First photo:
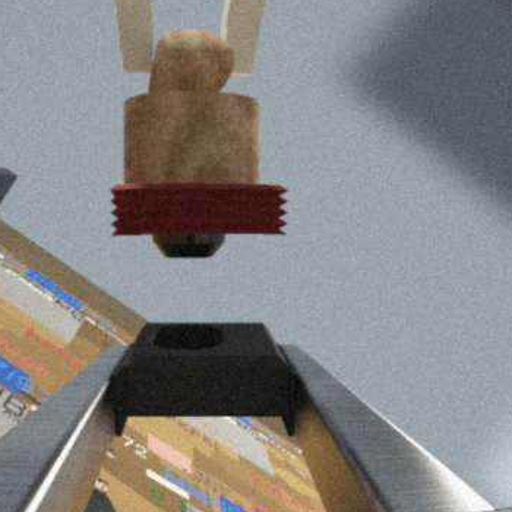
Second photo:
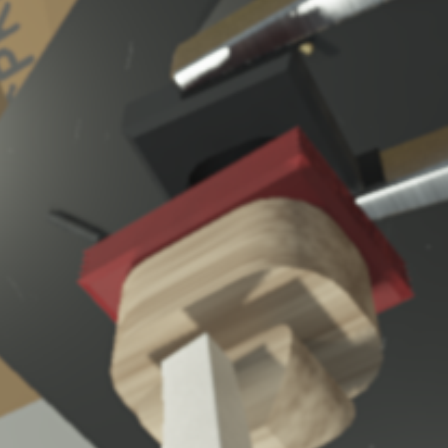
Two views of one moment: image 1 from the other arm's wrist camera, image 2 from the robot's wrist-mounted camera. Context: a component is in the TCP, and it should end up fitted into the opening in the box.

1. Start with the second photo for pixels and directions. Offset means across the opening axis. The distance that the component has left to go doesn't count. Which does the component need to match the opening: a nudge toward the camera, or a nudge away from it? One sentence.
It needs a nudge toward the camera.
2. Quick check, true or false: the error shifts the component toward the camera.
False
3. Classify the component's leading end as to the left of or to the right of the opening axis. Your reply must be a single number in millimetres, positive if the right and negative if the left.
-2
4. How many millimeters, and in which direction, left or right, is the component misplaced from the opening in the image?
2 mm, left
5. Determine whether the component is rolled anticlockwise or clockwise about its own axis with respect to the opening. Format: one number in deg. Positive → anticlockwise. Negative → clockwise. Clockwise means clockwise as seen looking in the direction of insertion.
8.4
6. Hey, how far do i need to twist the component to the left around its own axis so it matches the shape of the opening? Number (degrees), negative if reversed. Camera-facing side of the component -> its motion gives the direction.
-8.4
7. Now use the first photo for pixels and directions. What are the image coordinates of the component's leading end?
(187, 255)
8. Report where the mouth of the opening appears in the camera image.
(187, 336)
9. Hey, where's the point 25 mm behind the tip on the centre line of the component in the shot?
(187, 169)
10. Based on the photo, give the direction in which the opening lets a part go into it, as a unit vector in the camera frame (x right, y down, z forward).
[0.00, 0.96, 0.28]
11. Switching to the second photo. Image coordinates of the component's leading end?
(239, 239)
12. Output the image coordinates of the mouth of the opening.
(248, 181)
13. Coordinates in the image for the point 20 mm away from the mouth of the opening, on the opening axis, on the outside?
(249, 227)
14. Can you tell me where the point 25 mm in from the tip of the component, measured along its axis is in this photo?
(241, 308)
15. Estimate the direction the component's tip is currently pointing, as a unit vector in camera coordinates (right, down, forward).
[0.16, -0.50, 0.85]
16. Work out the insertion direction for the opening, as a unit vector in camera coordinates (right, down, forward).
[0.16, -0.50, 0.85]
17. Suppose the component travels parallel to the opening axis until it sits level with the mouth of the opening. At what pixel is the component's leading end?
(238, 185)
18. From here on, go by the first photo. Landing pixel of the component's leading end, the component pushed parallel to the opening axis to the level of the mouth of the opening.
(187, 334)
